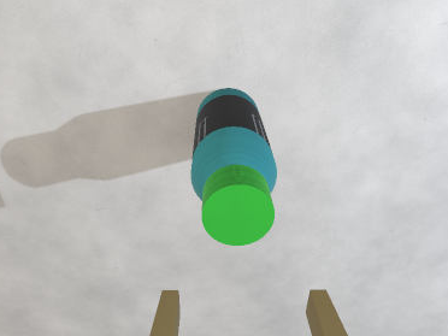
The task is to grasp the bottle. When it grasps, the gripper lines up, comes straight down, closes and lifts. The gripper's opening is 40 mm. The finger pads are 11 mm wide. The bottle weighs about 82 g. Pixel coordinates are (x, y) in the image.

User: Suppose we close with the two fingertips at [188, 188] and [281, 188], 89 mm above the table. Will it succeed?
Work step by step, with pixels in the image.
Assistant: Way in: clear.
The fingers overlap it by 22 mm from their tips.
Width at the pads: 29 mm
Once gripped, the pads press on it about 20° from head-on.
Weight: about 82 g
Center of mass: [231, 151], 0 mm horizontally from the middle of where it's gripped
The pads can hold that.
Answer: Yes.
